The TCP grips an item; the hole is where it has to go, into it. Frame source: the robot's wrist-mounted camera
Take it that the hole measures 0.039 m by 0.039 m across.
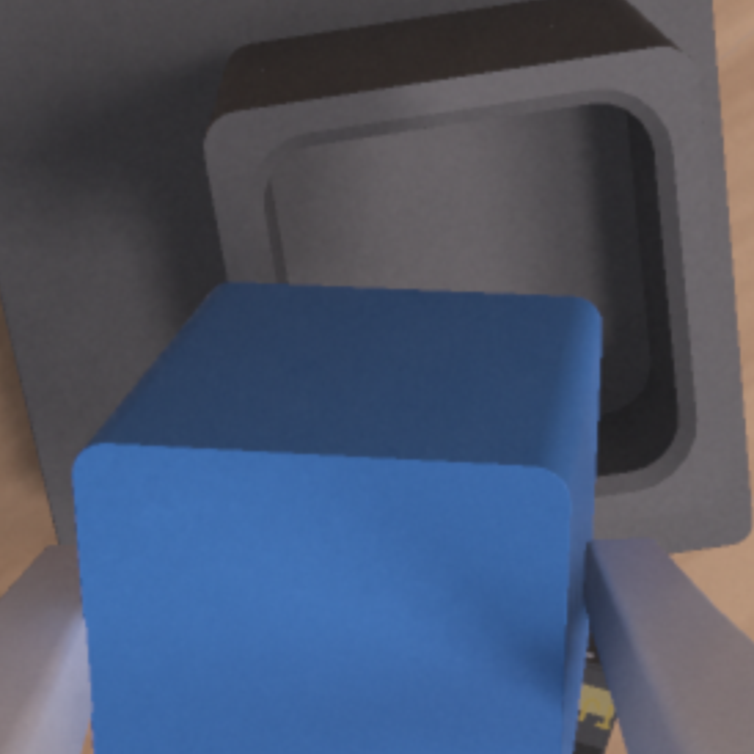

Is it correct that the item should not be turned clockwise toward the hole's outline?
Yes

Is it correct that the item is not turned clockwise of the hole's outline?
No

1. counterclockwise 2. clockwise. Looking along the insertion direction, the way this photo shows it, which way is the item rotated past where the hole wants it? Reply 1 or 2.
2

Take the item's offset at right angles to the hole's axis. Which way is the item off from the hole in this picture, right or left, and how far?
Left, 9.4 mm

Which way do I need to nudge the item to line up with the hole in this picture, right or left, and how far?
Right, 9.4 mm

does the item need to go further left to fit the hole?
no

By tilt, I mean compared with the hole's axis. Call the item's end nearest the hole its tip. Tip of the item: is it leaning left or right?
Right.

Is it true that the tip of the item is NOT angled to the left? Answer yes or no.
yes

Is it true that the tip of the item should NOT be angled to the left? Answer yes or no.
no
